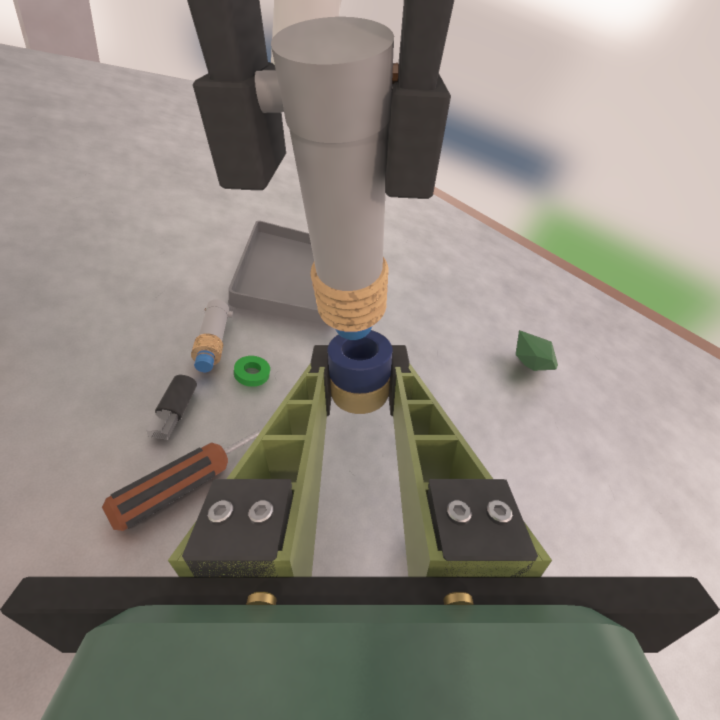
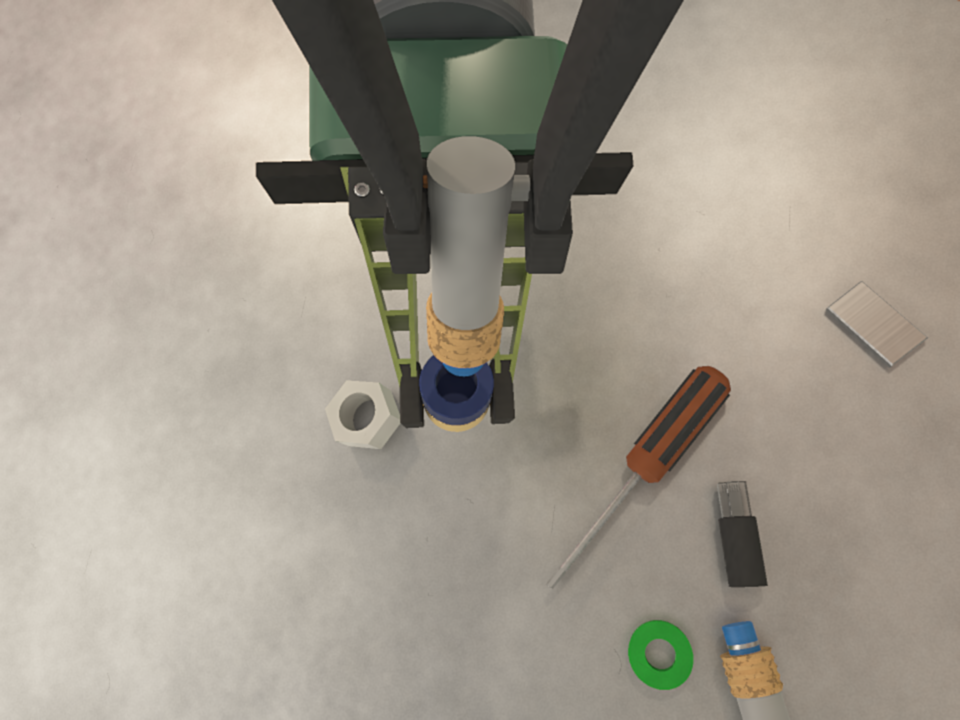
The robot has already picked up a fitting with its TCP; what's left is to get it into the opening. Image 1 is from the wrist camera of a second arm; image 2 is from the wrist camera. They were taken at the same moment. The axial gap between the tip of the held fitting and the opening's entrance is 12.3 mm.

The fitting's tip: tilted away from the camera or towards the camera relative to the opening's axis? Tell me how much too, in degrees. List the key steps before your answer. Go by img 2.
If it were straight, the fitting would be seen about 17° from end-on
It's seen about 35° from end-on
Its rear end leans 35 - 17 = 18° away from the camera, so its tip points towards the camera
Answer: Towards, 18°
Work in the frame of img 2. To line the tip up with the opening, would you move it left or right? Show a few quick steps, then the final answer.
Tip at x=463, y=359, opening at x=456, y=381
Gap along the axis ≈ 12.3 mm
Pushed straight in, it lands at x=462, y=370
Its miss has a component of 6.0 px right
Scale that way ≈ 3.23 px/mm
Offset = 6.0 / 3.23 = 1.9 mm
Answer: Left
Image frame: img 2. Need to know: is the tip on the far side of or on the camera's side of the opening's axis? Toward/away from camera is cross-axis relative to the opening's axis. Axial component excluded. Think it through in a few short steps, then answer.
Img 2: tip at x=463, y=359, opening at x=456, y=381
Img 1: tip at x=353, y=324, opening at x=360, y=347
Let g be the gap along the axis, d the offset away from img 2's camera, and s the offset to the right in img 2
s ≈ 1.9 mm
In img 2 it looks 6.6 mm out along the axis: 0.25 g + 0.97 d - 0.02 s = 6.6
In img 1 it looks 7.2 mm out along the axis: 0.77 g - 0.64 d + 0.04 s = 7.2
Solving: g = 12.3 mm, d = 3.7 mm
Answer: Far side
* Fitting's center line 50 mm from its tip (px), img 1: x=342, y=172
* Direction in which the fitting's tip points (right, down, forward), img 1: [0.03, 0.51, 0.86]
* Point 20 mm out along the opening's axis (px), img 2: x=456, y=363
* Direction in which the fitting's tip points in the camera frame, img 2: [-0.04, 0.57, 0.82]
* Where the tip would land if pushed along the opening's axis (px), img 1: x=353, y=353
